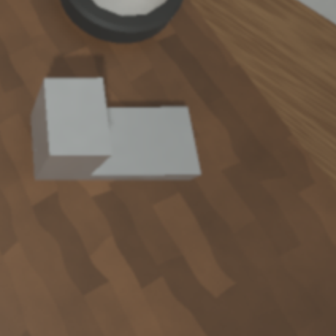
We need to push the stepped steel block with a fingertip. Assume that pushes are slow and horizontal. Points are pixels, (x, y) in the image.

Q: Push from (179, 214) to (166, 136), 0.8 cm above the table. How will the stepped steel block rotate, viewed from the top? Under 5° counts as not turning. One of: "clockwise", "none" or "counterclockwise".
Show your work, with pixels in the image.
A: In the image, it goes mostly up.
The center of mass is at (90, 136). Projected to the push's height, it's at (84, 143).
The push's line passes right of the center of mass.
Pushing up, right of the center of mass, turns it counterclockwise.
Answer: counterclockwise
